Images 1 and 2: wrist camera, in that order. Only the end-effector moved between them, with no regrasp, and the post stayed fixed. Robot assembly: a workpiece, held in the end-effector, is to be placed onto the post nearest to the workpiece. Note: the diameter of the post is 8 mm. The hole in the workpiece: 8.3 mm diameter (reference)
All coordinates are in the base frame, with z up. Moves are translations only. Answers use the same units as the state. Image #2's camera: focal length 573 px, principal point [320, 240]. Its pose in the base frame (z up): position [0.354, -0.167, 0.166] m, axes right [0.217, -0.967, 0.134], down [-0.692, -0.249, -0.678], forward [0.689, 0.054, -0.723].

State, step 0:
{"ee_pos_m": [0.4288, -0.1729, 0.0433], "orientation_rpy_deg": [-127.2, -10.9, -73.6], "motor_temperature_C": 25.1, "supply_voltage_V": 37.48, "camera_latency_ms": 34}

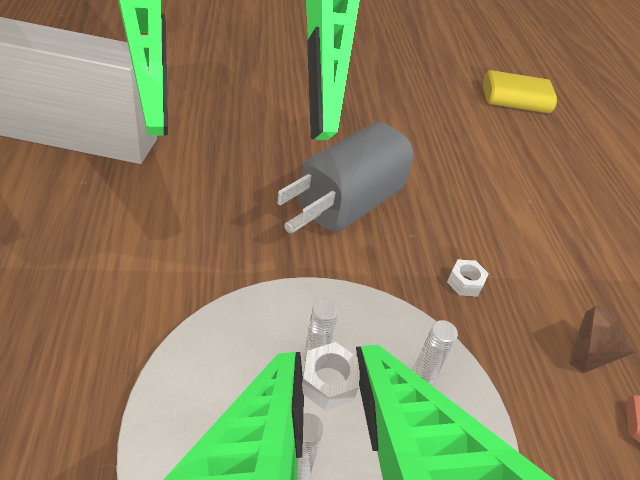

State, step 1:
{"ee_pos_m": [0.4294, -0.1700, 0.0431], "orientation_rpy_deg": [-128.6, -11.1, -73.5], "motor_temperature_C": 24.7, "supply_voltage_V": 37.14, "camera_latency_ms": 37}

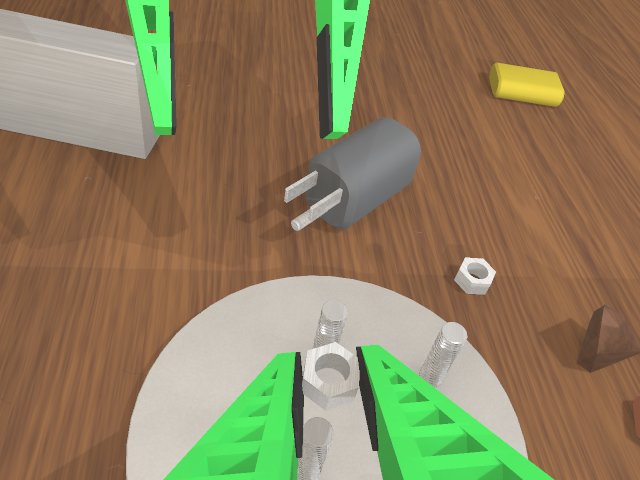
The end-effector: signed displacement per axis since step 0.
[0.0006, 0.0029, -0.0002]
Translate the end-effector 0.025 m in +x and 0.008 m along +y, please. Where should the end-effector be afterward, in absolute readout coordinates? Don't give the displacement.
[0.4544, -0.1620, 0.0431]
